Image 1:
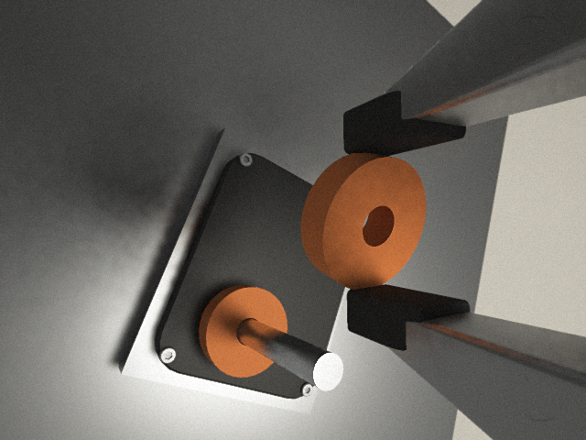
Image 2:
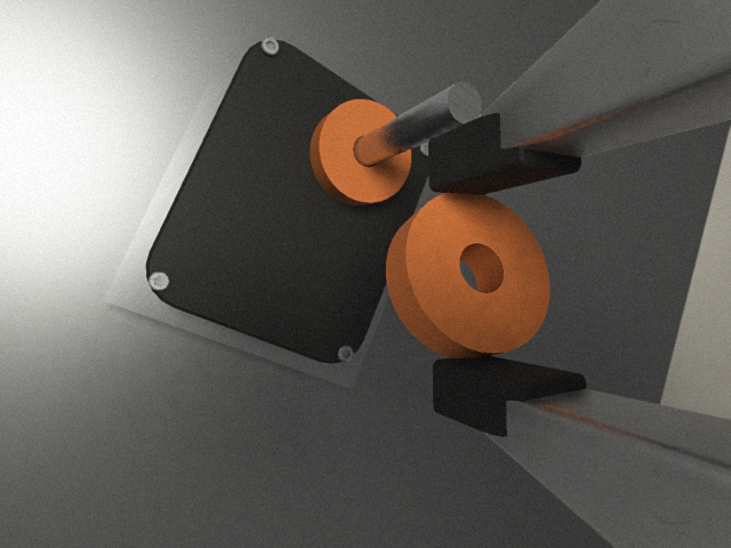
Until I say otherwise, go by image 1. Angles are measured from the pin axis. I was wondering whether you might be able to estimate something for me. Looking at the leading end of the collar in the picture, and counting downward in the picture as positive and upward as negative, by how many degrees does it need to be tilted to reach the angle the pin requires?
+17°
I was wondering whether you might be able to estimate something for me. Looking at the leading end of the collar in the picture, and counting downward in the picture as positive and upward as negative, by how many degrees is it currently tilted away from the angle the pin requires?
-17°
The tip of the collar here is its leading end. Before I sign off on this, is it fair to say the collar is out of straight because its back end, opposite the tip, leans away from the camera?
Yes
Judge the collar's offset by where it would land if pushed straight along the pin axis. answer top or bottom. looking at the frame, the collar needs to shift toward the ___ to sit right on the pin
bottom
